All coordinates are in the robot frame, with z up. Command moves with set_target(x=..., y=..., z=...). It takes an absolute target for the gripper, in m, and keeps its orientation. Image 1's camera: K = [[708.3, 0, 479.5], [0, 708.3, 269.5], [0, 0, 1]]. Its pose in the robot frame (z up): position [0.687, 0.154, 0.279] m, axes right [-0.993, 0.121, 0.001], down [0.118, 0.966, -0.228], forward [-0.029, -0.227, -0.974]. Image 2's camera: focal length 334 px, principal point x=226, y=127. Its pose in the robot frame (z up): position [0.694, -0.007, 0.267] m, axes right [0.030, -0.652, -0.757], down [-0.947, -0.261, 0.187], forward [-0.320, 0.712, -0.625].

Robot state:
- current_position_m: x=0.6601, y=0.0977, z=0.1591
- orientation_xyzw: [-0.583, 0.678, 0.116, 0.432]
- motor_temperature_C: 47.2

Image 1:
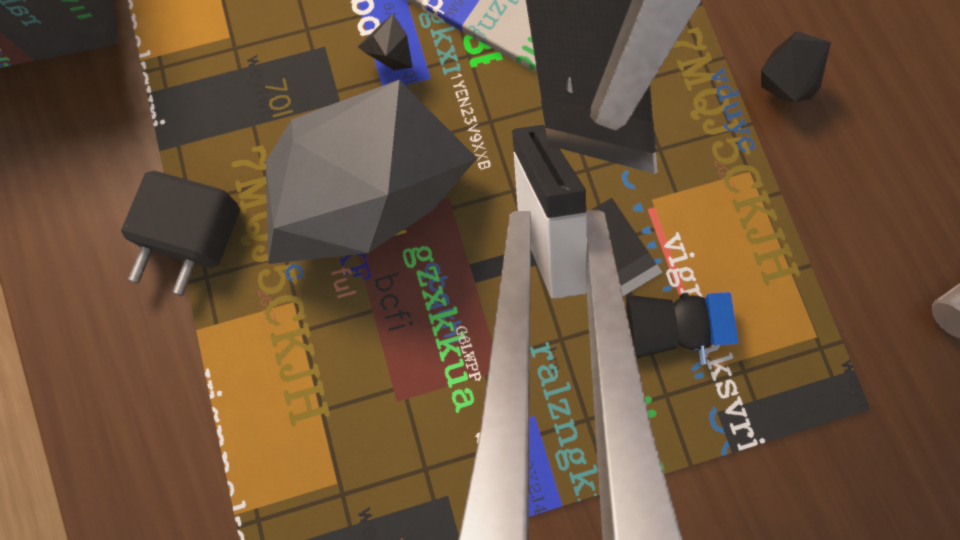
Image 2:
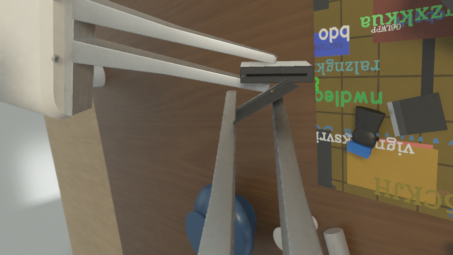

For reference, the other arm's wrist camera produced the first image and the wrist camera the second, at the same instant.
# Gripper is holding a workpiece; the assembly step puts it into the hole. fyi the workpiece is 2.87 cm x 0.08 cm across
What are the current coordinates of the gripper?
x=0.6601, y=0.0977, z=0.1591
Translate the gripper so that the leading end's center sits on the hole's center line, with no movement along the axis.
set_target(x=0.6696, y=0.0928, z=0.1540)
